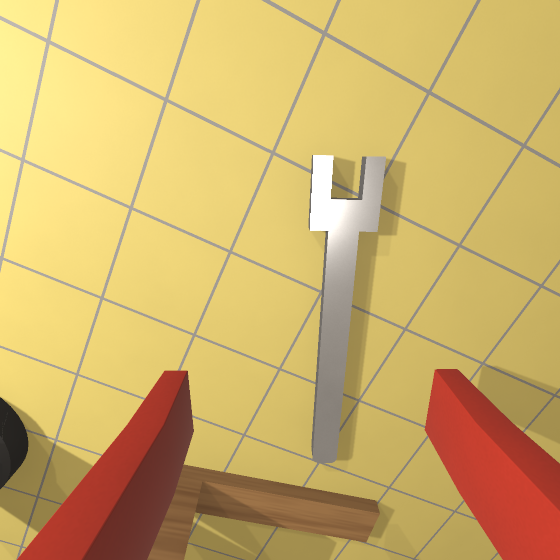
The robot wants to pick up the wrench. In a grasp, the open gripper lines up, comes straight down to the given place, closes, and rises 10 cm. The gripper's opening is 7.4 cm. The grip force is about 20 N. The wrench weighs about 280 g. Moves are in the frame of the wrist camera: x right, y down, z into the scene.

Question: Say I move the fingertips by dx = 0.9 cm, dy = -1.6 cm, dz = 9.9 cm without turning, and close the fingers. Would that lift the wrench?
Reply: Yes
